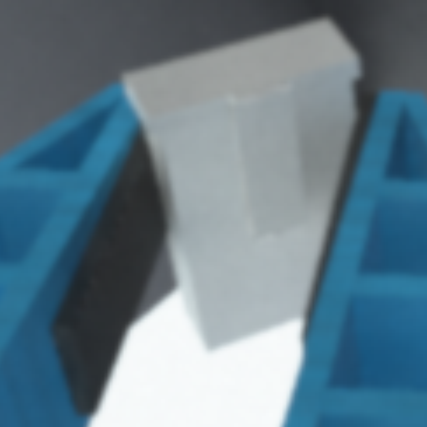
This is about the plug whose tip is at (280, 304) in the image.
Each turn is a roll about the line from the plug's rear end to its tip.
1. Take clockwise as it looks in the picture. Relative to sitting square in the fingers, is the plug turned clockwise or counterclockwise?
Counterclockwise
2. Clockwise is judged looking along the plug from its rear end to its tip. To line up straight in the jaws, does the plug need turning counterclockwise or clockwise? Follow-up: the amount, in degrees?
31.6 degrees clockwise
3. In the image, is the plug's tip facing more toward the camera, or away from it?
Away
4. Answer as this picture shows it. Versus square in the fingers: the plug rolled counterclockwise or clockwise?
Counterclockwise
